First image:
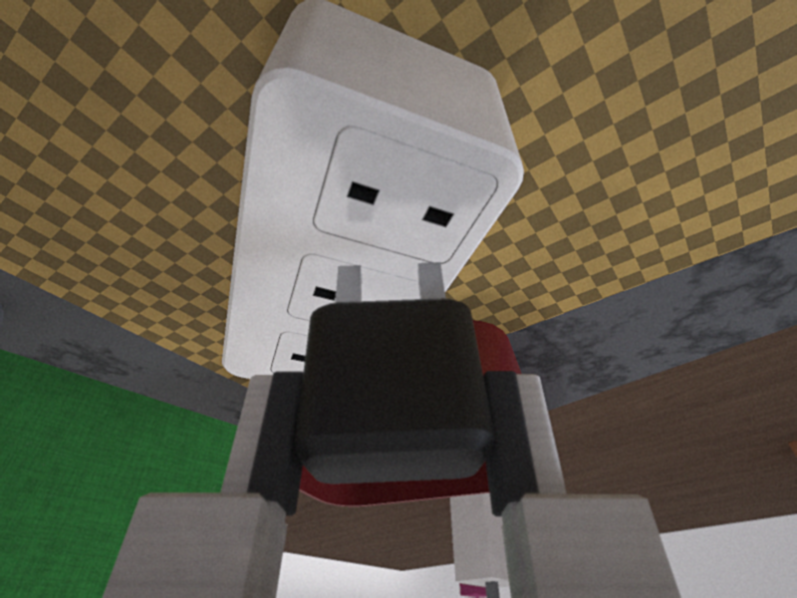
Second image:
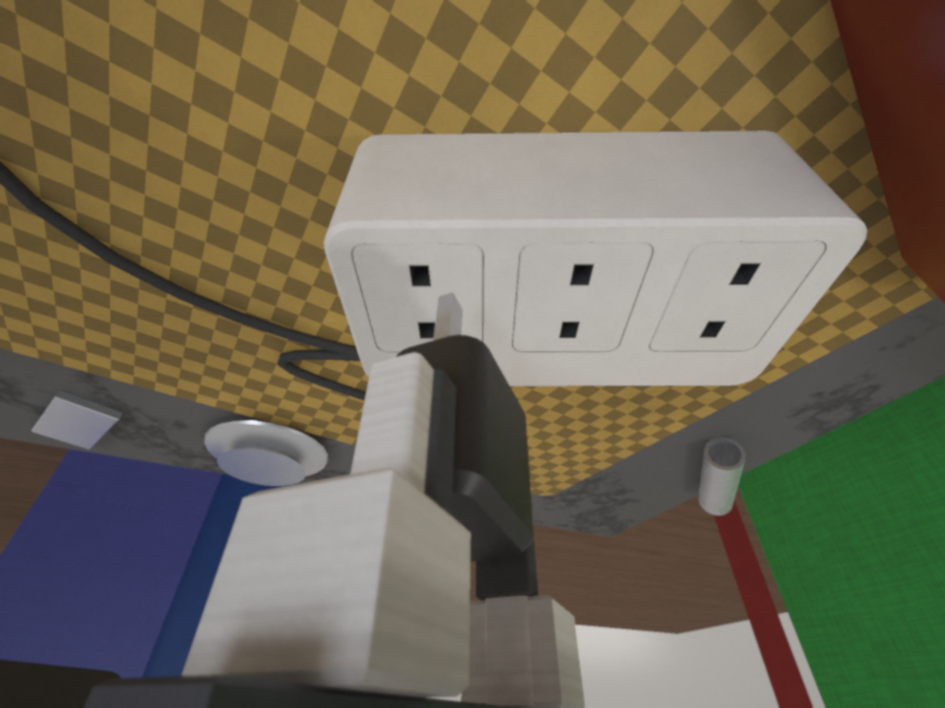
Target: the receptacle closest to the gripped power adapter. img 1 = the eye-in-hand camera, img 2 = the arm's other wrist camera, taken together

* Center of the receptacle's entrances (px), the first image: (401, 205)
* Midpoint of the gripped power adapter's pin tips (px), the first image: (389, 267)
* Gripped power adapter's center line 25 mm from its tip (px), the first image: (391, 341)
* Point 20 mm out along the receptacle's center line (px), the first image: (401, 256)
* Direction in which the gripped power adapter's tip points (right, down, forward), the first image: [-0.04, -0.76, 0.64]
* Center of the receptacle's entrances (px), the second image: (424, 305)
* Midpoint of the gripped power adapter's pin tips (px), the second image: (467, 330)
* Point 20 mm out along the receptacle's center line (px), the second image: (418, 357)
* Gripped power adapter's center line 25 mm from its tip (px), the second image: (464, 404)
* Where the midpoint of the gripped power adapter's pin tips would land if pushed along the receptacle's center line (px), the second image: (468, 301)
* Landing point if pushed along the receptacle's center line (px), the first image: (390, 239)

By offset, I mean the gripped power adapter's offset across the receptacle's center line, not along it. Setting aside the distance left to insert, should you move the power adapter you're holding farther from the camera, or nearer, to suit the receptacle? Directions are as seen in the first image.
Nearer

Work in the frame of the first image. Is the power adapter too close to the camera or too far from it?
Too far

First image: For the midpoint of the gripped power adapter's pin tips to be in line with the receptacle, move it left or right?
Right

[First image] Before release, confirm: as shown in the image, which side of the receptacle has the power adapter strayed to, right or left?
Left

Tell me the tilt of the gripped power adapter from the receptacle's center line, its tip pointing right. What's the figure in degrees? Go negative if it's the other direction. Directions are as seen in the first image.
-3

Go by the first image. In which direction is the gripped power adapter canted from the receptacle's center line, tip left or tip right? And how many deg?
3 deg left

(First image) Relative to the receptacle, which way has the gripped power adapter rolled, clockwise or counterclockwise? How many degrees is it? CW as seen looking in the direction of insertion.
22 deg counterclockwise

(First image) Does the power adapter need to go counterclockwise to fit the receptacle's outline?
No
